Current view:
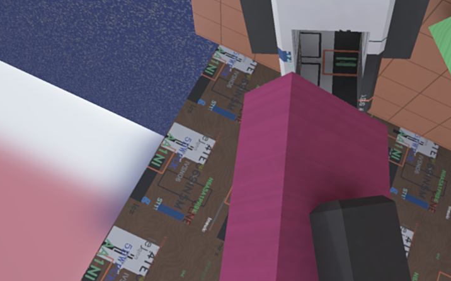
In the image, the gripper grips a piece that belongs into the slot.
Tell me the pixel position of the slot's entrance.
(328, 75)
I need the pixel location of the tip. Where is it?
(319, 109)
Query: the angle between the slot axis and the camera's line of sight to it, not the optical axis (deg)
57
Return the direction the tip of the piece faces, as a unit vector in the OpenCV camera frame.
[0.06, -0.88, 0.48]
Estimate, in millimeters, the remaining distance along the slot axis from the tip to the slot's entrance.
13.2 mm
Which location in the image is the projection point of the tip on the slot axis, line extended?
(327, 113)
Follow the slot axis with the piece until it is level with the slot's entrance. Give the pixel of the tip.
(321, 71)
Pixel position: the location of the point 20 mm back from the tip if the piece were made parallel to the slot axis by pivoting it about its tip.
(316, 176)
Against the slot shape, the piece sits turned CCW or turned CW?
CCW
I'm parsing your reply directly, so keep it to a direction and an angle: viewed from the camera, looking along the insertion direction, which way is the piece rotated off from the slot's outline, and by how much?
counterclockwise 42°
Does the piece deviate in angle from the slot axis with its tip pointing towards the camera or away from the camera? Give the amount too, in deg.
2 degrees towards
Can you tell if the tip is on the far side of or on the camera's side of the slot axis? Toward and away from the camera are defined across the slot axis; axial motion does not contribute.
Camera's side
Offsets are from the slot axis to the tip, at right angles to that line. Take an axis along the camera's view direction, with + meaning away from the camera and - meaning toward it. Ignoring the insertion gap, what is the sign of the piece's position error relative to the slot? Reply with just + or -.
-
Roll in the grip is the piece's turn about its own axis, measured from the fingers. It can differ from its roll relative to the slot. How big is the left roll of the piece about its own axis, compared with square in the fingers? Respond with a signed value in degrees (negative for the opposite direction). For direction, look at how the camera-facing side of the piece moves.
0
